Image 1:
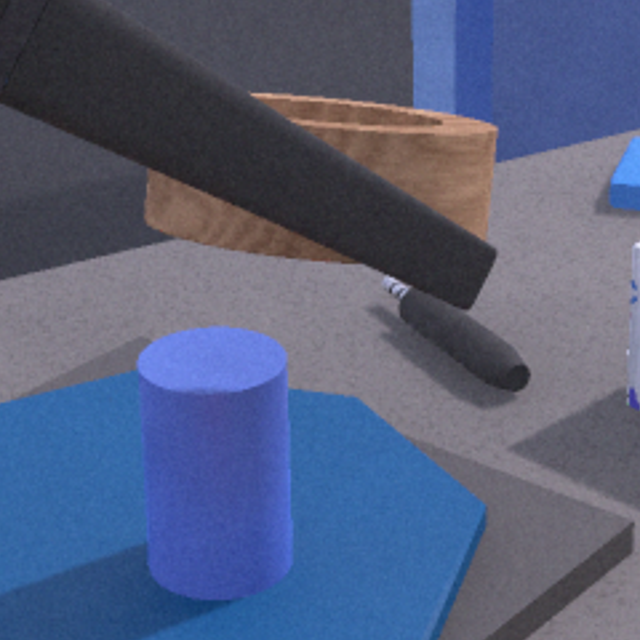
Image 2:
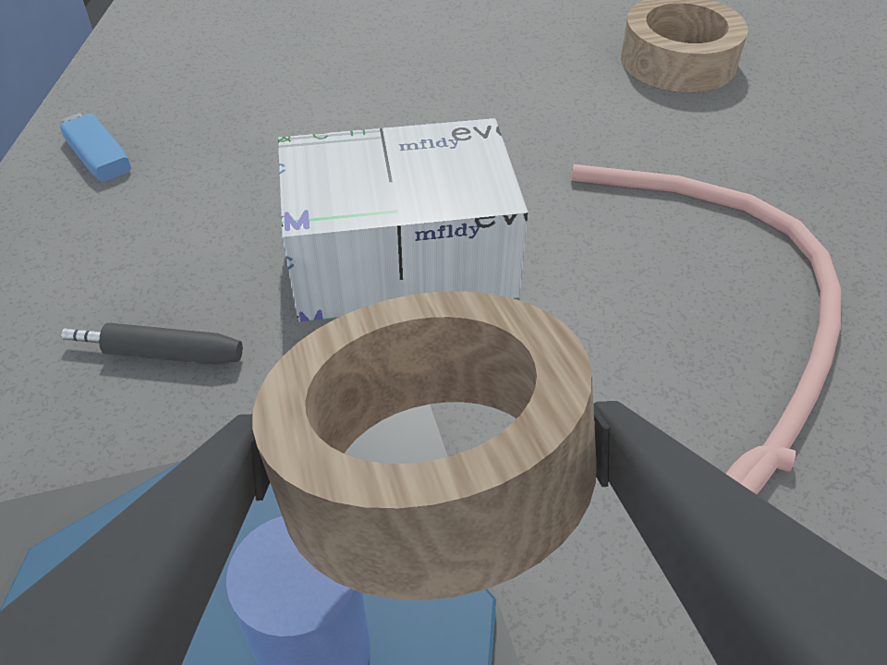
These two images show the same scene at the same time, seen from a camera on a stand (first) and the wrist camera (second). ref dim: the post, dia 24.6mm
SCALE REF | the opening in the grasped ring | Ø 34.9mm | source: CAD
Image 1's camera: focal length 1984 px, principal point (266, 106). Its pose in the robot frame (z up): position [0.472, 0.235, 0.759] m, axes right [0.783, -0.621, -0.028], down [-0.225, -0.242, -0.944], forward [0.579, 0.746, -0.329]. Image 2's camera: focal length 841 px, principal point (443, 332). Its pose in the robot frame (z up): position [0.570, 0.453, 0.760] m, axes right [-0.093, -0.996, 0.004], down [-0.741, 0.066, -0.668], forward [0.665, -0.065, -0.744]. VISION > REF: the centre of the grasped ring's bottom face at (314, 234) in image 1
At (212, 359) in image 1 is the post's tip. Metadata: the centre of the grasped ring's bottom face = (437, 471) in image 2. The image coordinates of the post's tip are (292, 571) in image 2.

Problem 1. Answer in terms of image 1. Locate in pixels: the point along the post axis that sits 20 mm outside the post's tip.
(207, 247)
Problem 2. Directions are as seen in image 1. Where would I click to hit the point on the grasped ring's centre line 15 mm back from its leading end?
(323, 134)
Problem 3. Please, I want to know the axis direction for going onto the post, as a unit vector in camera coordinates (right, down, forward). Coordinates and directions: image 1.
[0.03, 0.94, 0.33]
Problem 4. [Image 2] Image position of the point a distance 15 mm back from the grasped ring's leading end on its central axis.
(423, 399)
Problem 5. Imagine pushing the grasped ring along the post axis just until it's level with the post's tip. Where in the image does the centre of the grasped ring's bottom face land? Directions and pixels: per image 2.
(437, 560)
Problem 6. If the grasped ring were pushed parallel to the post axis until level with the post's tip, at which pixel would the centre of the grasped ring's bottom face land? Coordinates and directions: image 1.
(318, 419)
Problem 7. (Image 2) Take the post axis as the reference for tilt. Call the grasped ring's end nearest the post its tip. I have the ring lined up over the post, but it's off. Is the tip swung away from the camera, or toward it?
Toward the camera.
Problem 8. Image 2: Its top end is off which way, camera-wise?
Away from the camera.
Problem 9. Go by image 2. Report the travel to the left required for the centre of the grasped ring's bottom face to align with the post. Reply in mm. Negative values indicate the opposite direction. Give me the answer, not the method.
27.2
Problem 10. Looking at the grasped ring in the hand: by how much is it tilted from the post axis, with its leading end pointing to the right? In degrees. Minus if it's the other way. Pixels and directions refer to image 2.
6
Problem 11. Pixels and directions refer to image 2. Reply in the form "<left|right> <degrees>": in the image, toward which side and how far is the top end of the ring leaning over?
left 6
